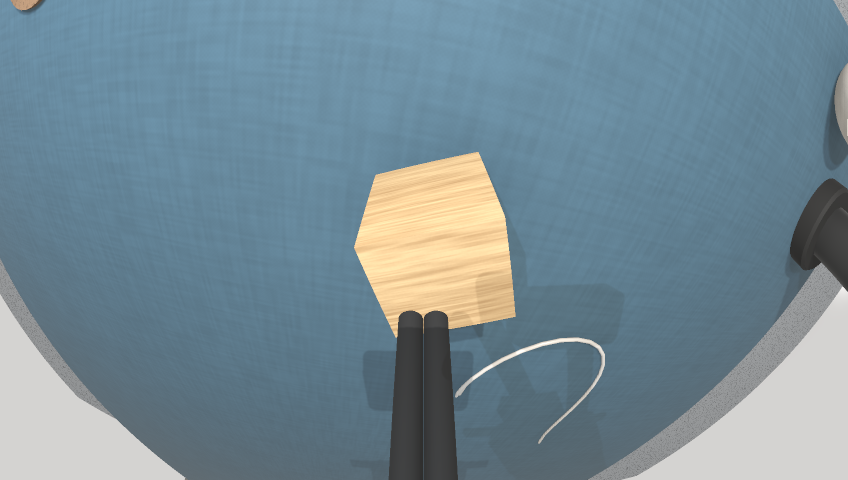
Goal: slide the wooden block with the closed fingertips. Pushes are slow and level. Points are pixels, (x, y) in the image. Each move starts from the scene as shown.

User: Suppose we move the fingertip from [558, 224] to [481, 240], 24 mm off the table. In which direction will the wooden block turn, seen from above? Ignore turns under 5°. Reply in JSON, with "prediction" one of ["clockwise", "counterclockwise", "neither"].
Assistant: {"prediction": "clockwise"}

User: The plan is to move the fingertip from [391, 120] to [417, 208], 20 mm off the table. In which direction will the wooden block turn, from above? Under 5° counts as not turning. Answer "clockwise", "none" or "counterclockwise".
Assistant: counterclockwise

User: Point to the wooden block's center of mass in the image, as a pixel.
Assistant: [439, 239]

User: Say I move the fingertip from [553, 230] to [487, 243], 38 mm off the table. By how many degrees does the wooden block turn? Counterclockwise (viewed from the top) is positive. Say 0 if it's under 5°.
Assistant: 0

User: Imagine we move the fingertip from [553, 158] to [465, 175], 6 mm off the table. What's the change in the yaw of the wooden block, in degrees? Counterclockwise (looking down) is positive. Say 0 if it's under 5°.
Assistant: 16

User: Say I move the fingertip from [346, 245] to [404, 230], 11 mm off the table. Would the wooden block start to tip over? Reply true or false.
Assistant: false

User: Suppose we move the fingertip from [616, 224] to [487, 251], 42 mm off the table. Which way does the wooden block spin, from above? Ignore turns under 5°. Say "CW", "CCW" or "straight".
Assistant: straight
